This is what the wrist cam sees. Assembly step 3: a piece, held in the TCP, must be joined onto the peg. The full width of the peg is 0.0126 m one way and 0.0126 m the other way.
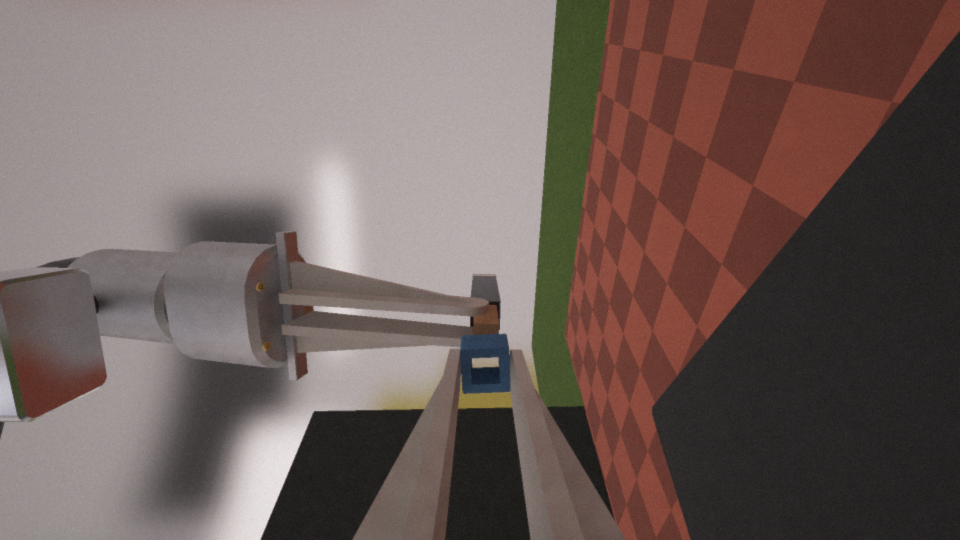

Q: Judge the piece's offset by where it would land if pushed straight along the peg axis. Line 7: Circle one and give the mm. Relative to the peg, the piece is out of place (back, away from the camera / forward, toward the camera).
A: Back, away from the camera, 9.1 mm

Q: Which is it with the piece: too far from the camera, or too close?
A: Too far from the camera, 9.1 mm.

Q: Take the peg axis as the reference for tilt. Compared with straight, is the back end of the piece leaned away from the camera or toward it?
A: Away from the camera

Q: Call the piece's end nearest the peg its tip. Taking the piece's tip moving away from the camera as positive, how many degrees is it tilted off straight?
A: -2.9°

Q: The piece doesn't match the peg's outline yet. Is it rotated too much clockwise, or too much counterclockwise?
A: It's rotated too much counterclockwise.

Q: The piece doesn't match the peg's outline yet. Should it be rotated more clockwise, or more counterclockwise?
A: It should be rotated more clockwise.

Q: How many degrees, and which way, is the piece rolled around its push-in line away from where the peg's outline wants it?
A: 3.5° counterclockwise.

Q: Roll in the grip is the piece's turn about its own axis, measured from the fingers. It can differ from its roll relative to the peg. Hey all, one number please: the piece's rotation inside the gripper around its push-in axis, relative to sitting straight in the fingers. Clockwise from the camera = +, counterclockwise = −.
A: -3.5°

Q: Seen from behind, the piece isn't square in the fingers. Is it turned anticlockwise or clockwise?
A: anticlockwise

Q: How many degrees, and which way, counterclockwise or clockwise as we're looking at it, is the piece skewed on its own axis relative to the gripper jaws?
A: 3.5 degrees counterclockwise
